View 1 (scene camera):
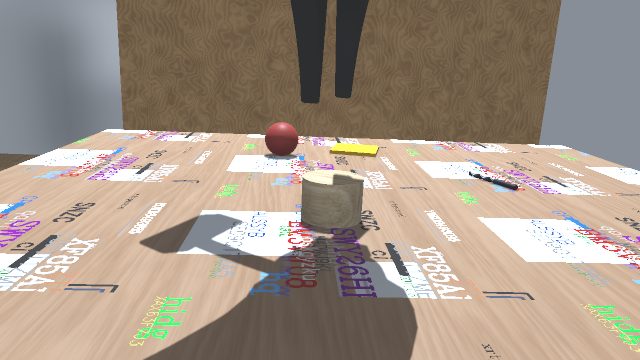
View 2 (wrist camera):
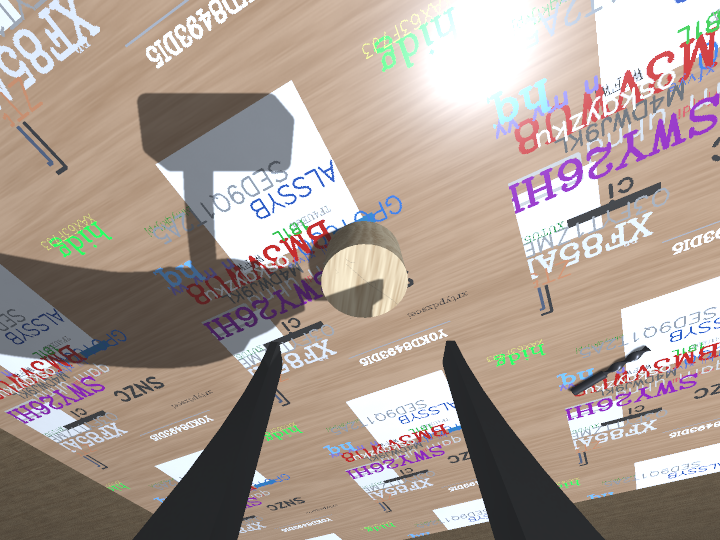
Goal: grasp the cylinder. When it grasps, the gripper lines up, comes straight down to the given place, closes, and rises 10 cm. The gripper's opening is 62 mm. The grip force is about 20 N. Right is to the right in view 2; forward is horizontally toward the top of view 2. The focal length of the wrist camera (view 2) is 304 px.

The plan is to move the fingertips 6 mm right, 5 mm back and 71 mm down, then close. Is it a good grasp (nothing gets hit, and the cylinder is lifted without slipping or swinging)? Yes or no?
Yes
